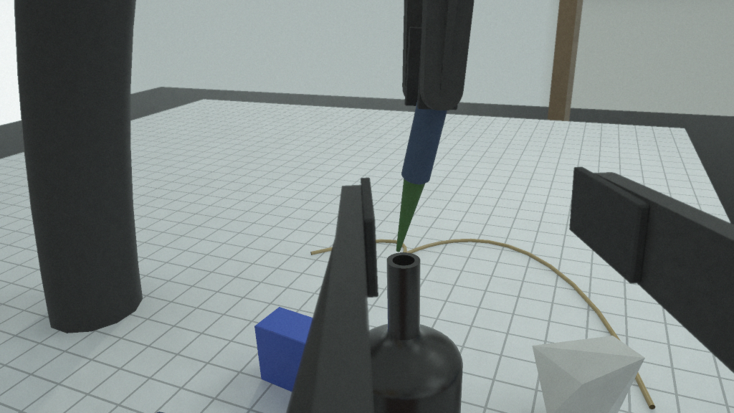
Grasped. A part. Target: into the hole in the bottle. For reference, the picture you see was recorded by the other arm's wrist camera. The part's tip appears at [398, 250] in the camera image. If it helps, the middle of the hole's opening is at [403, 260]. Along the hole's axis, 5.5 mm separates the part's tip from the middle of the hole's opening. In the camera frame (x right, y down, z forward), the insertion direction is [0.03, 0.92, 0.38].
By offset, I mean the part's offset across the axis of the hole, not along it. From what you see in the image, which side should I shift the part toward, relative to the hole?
The right
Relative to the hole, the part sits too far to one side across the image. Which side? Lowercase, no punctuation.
left
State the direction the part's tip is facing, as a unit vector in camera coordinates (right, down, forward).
[-0.16, 0.85, 0.51]
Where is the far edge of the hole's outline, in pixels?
[403, 254]
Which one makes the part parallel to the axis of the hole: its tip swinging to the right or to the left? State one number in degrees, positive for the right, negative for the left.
11.3
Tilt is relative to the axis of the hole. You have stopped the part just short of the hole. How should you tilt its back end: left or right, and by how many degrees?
Left, 11.3°
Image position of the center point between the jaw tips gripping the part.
[430, 107]
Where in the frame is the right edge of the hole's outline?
[414, 260]
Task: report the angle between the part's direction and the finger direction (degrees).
17.7
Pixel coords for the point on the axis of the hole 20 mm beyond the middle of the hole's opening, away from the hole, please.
[403, 223]
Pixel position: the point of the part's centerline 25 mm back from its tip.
[408, 207]
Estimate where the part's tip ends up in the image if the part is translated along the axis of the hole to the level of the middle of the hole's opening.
[398, 260]
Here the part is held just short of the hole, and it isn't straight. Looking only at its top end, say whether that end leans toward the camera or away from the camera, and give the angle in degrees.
Toward the camera, 8.1°
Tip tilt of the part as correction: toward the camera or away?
As correction, the tip should be tilted 8.1° toward the camera.
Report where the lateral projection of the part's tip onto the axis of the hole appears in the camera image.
[403, 250]
